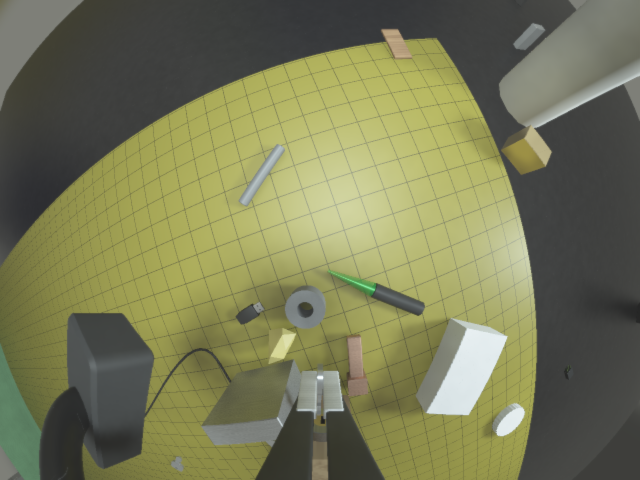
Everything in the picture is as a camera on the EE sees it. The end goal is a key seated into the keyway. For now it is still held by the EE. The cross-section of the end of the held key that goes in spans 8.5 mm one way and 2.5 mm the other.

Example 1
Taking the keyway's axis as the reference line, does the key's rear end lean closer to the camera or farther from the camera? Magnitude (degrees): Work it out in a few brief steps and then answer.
Tip at [318, 414]
30 mm back along its center line: [320, 377]
If it were straight, that would be at [318, 379]
The difference has a component of 2.1 px farther from the camera
At about 0.79 px/mm, that's 2.1 / 0.79 = 2.7 mm
Its rear end leans asin(2.7 / 30) = 5° that way, so its tip points closer to the camera
Answer: 5 degrees farther
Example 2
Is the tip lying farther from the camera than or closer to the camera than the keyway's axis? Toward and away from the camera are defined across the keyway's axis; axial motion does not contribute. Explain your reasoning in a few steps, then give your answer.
Tip at [318, 414], keyway at [322, 419]
Gap along the axis ≈ 11.2 mm
Pushed straight in, it lands at [318, 425]
Its miss has a component of 5.8 px closer to the camera
Scale that way ≈ 0.87 px/mm
Offset = 5.8 / 0.87 = 6.7 mm
Answer: Closer
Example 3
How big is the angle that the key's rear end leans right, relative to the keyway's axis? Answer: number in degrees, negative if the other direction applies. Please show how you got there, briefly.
Tip at [318, 414]
30 mm back along its center line: [320, 377]
If it were straight, that would be at [318, 379]
The difference has a component of 1.3 px right
At about 1.59 px/mm, that's 1.3 / 1.59 = 0.8 mm
Its rear end leans asin(0.8 / 30) = 2° that way, so its tip points left
Answer: 2
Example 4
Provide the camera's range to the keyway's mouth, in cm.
19.5 cm
